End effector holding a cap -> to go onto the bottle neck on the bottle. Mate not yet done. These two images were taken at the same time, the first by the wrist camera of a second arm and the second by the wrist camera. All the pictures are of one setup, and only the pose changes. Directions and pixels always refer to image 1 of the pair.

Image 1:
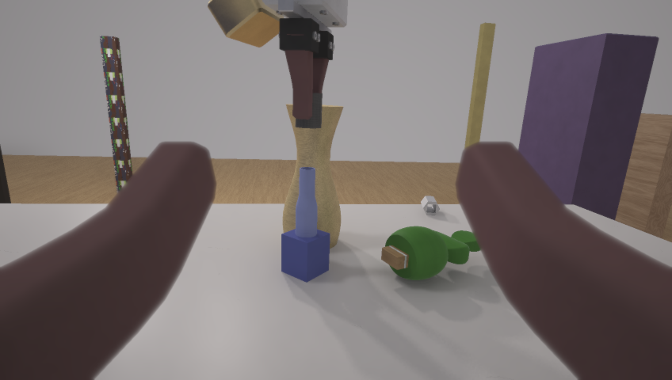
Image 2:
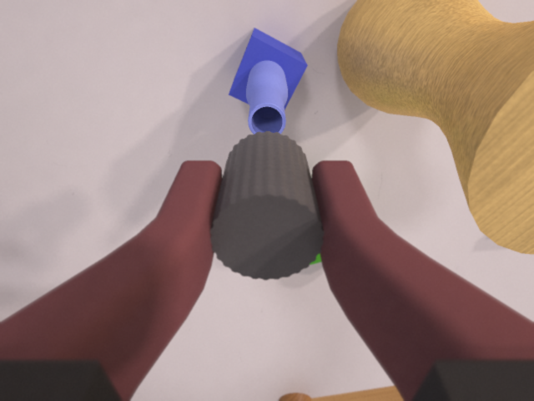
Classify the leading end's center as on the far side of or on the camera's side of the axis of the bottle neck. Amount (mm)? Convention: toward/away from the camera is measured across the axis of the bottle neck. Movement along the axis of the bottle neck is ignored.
0.0 mm
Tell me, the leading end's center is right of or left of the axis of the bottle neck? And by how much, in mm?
0.0 mm
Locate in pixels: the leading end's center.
(308,127)
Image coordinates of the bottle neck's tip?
(307,168)
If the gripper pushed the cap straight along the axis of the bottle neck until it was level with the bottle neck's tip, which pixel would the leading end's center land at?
(307,168)
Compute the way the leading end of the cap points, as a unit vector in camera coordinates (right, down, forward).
[-0.04, 0.97, 0.25]

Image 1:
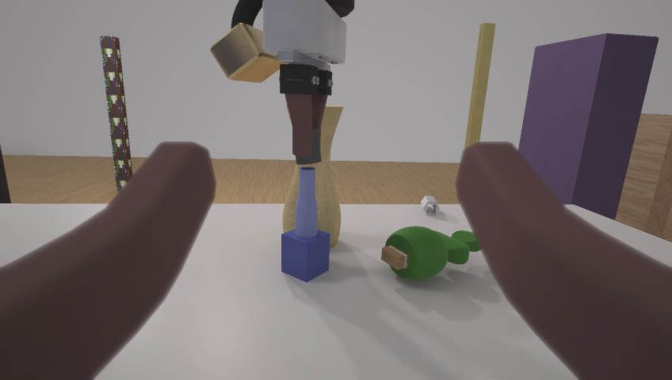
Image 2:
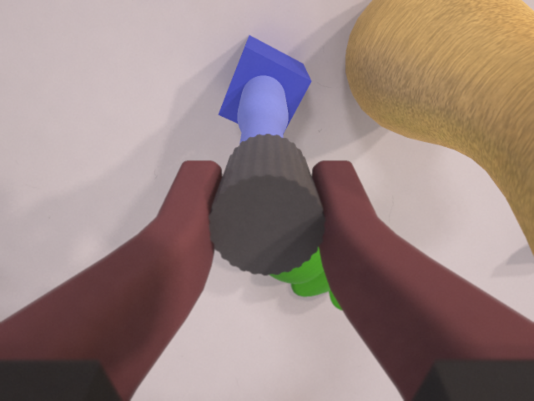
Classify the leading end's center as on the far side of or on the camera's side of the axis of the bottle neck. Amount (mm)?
far side, 1.1 mm
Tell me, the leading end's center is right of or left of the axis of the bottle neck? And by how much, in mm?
right, 0.9 mm
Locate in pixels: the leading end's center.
(308,162)
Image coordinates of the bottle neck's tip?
(307,168)
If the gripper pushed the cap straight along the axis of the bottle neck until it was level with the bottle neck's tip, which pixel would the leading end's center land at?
(308,168)
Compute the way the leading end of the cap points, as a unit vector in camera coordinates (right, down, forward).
[0.10, 0.97, 0.22]

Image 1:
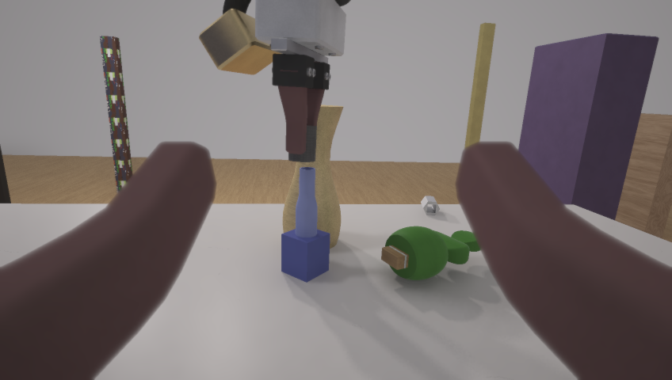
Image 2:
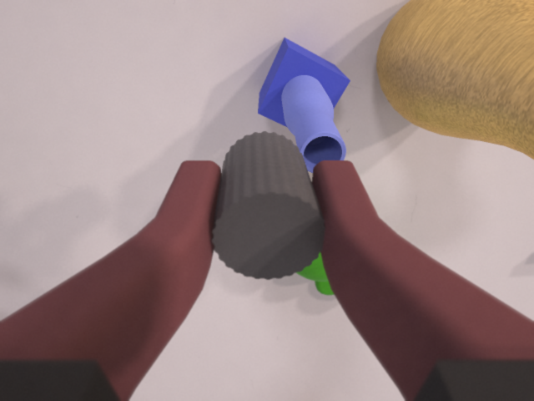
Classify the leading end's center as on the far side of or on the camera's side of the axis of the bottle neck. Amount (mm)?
camera's side, 13.4 mm
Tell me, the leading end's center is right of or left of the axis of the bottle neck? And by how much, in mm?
left, 3.9 mm
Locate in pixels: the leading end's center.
(301,160)
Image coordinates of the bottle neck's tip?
(307,168)
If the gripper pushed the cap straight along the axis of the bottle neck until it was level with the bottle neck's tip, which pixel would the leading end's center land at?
(301,172)
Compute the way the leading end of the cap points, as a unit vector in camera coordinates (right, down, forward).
[-0.05, 0.98, 0.20]

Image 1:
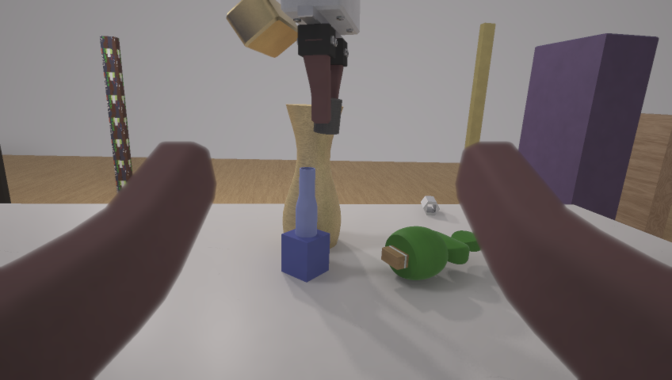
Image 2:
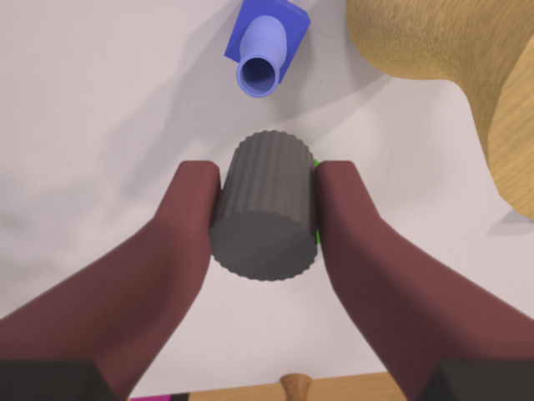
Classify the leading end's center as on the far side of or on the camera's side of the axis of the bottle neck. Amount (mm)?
far side, 1.8 mm
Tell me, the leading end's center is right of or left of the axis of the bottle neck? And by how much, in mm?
right, 12.3 mm
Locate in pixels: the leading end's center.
(326,132)
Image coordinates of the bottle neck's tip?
(307,168)
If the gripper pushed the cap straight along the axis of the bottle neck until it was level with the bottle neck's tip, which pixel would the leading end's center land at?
(324,168)
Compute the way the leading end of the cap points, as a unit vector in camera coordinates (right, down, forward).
[-0.10, 0.94, 0.32]

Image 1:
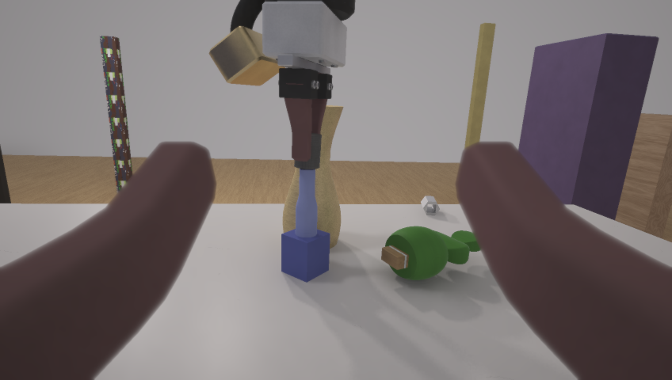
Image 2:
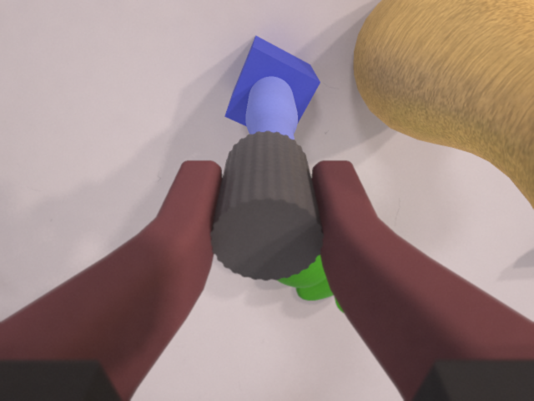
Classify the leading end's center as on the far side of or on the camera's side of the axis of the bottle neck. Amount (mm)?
camera's side, 1.4 mm
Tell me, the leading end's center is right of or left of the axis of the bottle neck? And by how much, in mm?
left, 0.4 mm
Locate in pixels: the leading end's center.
(306,166)
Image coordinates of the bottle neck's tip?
(307,168)
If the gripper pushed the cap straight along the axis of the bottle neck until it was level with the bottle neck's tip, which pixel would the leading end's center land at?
(306,168)
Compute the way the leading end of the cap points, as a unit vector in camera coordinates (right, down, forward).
[-0.07, 0.96, 0.25]
